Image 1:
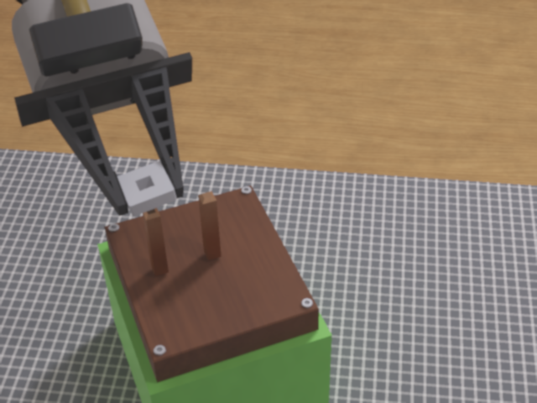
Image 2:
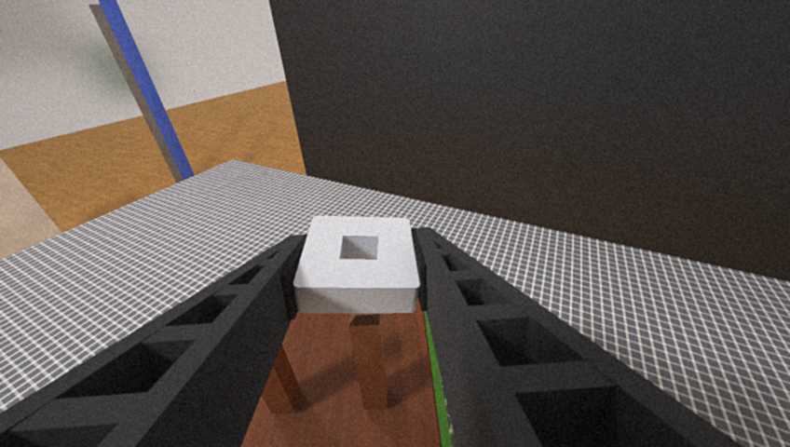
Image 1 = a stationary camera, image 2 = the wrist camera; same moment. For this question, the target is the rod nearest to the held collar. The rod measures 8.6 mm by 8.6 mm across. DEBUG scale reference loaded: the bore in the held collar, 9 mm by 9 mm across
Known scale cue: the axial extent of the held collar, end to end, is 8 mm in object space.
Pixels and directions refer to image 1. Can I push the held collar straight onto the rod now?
No. Swing the held collar's back end 6° right, pivoting on its leading end. Then slide it straight on.
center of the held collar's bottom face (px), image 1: (148, 193)
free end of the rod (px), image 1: (150, 210)
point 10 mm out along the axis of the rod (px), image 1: (148, 198)
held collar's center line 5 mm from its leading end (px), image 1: (146, 187)
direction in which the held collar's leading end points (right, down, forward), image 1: [0.12, 0.68, 0.72]
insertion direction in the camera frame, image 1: [0.02, 0.71, 0.70]
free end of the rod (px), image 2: (364, 308)
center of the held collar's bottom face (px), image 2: (359, 272)
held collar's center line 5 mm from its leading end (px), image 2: (359, 257)
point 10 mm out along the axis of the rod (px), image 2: (360, 283)
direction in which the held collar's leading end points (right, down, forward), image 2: [-0.07, 0.82, 0.57]
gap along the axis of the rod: 14.0 mm
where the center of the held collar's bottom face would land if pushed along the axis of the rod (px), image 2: (364, 308)
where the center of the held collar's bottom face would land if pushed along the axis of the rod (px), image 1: (150, 211)
